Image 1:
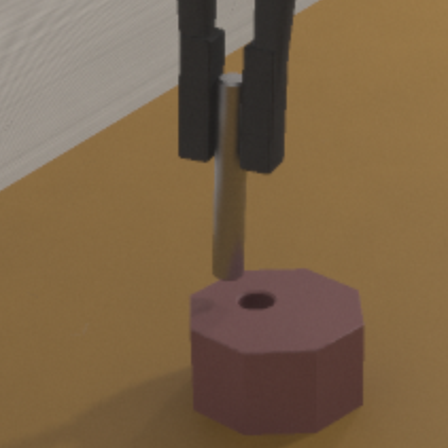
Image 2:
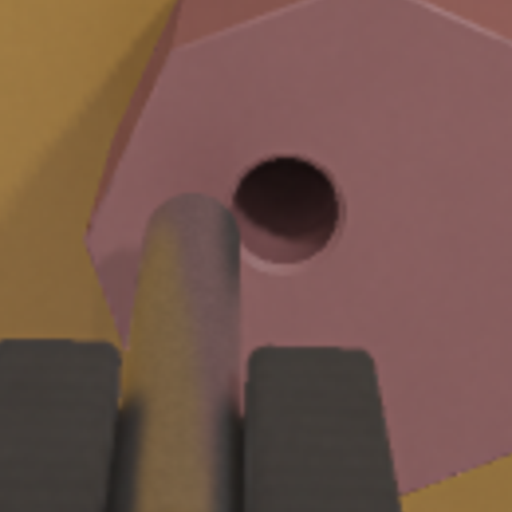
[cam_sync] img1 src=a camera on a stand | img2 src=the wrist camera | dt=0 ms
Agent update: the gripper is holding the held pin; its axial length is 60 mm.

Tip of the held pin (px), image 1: [227, 275]
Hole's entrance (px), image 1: [256, 299]
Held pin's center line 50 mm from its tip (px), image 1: [232, 113]
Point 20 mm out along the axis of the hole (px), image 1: [254, 238]
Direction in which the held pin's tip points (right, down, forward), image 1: [-0.05, 0.84, 0.55]
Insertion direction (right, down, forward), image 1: [0.00, 0.81, 0.58]
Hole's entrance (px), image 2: [284, 214]
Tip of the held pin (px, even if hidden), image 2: [191, 239]
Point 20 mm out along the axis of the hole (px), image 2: [283, 307]
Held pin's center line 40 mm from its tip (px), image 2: [179, 443]
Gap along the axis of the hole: 6.6 mm
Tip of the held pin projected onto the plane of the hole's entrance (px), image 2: [195, 211]
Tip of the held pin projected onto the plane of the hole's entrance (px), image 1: [228, 295]

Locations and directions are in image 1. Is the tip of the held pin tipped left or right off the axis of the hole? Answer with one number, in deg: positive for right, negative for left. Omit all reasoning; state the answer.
-3

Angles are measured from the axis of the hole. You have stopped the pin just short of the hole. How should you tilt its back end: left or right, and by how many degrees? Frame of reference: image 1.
Left, 3°

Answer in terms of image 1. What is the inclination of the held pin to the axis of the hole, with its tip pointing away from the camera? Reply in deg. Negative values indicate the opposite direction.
-2

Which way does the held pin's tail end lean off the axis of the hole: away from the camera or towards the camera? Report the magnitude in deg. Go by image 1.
Away, 2°

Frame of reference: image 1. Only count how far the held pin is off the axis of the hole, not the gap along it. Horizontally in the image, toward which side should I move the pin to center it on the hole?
The right.

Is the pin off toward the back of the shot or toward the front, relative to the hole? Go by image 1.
Toward the back

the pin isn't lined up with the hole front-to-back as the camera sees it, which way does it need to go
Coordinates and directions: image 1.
forward, toward the camera

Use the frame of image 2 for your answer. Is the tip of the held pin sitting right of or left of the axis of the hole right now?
Left

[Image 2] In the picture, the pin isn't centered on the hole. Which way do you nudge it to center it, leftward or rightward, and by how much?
Rightward, 8.8 mm
